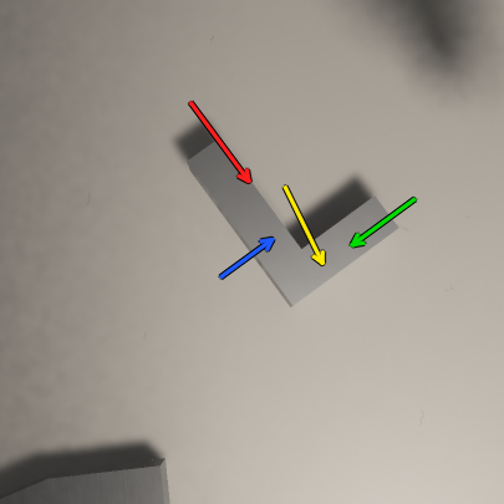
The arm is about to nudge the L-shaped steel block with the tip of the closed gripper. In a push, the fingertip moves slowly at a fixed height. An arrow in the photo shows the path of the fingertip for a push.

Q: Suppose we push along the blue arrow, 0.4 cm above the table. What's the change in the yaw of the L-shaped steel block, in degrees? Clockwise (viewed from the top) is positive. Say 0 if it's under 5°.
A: 0
